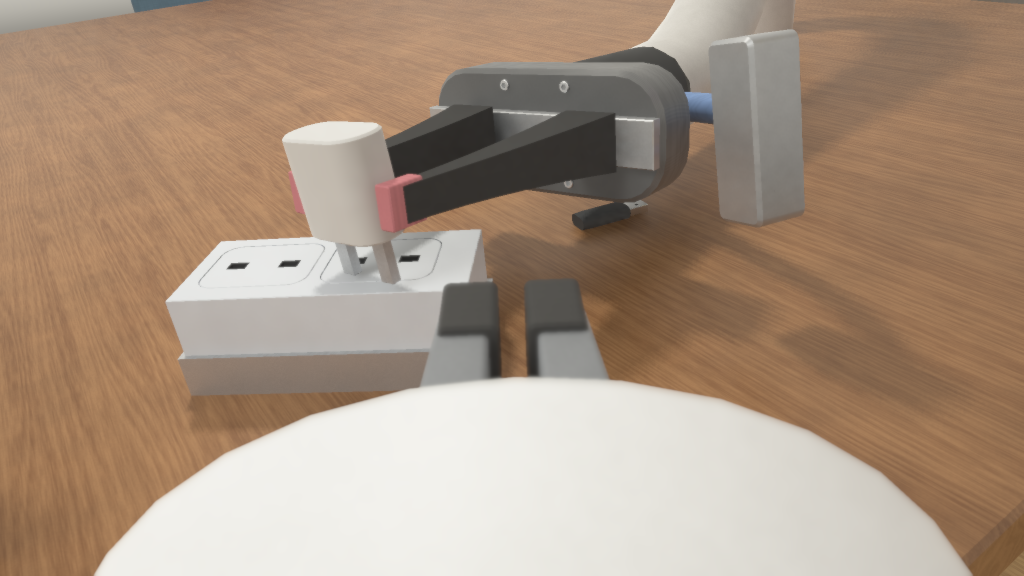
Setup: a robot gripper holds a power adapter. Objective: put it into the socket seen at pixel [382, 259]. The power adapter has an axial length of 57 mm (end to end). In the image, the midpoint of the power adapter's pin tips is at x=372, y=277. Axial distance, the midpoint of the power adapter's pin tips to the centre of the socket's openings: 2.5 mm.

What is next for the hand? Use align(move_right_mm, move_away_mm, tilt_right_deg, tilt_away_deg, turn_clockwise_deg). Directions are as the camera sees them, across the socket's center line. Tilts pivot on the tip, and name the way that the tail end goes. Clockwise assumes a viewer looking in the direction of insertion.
align(5.3, 18.2, 4, -4, -34)
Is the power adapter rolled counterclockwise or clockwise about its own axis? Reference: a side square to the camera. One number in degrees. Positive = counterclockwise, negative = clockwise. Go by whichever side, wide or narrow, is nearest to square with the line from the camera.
35.6
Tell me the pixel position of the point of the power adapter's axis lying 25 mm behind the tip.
x=354, y=216
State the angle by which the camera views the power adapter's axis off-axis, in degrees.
67.0°
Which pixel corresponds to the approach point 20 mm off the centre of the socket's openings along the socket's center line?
x=373, y=214
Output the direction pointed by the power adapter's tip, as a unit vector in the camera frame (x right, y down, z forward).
[0.17, 0.88, 0.44]
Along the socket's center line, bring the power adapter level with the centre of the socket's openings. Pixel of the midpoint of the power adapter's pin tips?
x=373, y=282
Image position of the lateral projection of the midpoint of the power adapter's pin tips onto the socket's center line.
x=381, y=254
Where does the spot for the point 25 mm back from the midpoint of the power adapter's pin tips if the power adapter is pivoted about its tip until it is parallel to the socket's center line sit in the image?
x=359, y=216
